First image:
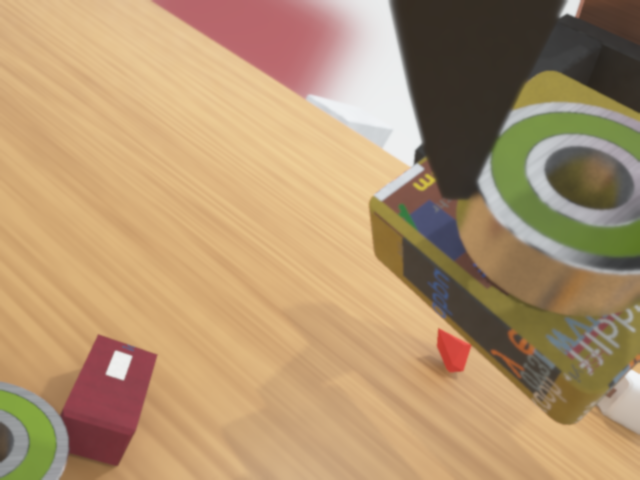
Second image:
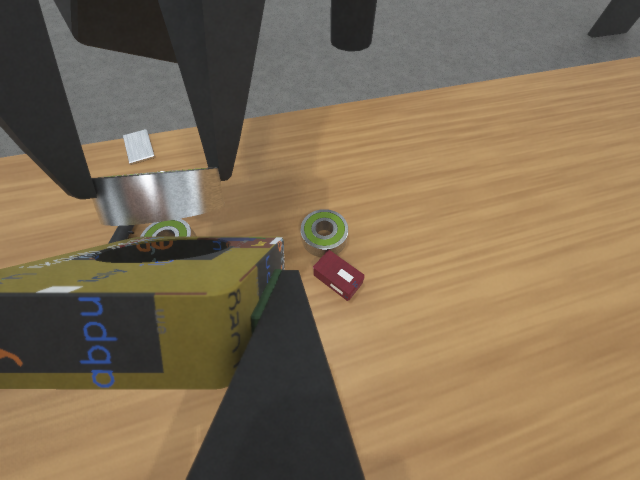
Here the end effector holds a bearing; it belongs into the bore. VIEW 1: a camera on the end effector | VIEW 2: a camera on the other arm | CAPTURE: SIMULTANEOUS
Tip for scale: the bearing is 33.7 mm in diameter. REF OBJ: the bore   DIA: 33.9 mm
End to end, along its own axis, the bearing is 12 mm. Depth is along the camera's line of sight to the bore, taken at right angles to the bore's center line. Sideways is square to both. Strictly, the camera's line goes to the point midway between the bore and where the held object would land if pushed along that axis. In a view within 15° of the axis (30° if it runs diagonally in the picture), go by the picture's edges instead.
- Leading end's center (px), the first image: (558, 225)
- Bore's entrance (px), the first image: (556, 231)
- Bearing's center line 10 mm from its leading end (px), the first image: (583, 185)
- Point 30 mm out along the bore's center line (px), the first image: (603, 108)
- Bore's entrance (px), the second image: (168, 247)
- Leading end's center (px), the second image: (168, 211)
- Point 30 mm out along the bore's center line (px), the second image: (156, 141)
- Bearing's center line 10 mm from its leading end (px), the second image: (159, 179)
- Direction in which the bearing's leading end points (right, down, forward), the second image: [0.08, 0.95, 0.31]
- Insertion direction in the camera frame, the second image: [0.00, 0.98, 0.19]
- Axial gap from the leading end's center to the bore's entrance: 10.2 mm
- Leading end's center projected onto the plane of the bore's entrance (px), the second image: (172, 244)
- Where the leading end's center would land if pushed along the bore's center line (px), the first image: (546, 258)
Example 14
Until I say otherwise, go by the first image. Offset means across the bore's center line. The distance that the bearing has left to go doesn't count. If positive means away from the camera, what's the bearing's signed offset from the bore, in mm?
-6.6 mm
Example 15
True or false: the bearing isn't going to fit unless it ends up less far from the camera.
False
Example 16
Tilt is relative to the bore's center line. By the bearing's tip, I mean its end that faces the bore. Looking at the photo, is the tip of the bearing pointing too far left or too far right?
It's pointing too far left.
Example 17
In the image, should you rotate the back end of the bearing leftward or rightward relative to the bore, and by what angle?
Leftward, 6.8°
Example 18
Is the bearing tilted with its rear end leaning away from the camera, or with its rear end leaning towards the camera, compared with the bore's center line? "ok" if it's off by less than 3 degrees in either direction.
Away
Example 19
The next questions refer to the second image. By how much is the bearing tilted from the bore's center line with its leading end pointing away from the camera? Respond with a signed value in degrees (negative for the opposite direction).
+4.0
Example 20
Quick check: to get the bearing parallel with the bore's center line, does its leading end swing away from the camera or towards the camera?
Towards
